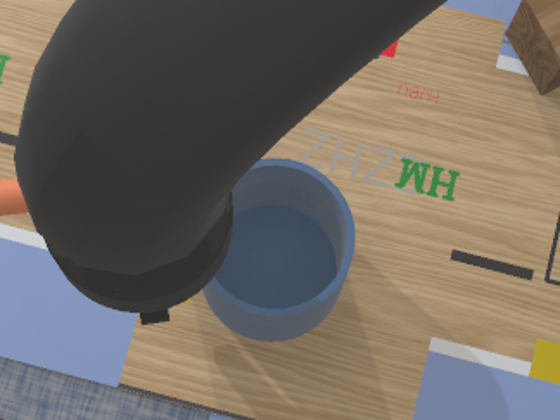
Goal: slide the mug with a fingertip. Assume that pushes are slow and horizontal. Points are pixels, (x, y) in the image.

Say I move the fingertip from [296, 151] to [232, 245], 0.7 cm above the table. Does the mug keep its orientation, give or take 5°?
No.
